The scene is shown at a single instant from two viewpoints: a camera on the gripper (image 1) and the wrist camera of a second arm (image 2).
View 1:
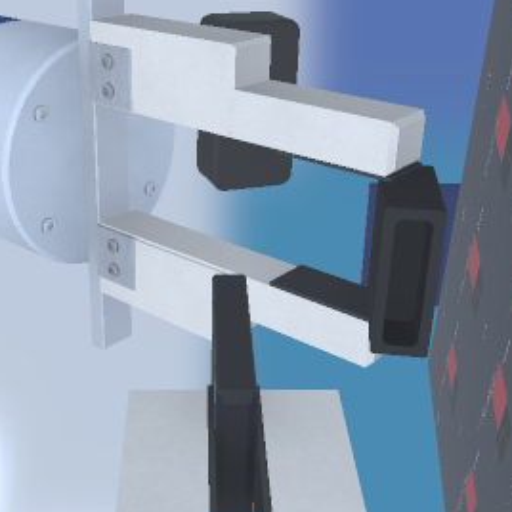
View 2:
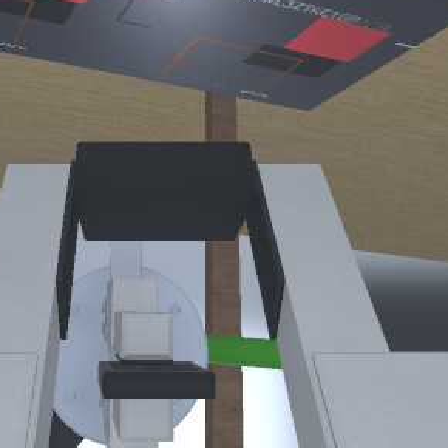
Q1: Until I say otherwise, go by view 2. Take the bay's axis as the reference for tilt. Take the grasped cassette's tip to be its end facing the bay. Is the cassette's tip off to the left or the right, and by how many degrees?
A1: The right, 4.5°
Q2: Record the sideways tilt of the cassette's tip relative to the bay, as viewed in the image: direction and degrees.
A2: Right, 4.5°
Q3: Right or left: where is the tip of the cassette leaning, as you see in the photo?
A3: right
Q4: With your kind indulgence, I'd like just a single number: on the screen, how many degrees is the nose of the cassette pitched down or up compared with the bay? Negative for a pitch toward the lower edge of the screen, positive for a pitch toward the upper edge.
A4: -9.0°
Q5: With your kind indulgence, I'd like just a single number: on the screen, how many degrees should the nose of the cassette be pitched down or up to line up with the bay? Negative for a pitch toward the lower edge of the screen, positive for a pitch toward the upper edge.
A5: +9.0°
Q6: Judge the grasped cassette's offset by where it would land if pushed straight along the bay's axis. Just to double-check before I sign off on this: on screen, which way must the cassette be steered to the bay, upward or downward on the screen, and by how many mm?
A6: Upward, 34.7 mm
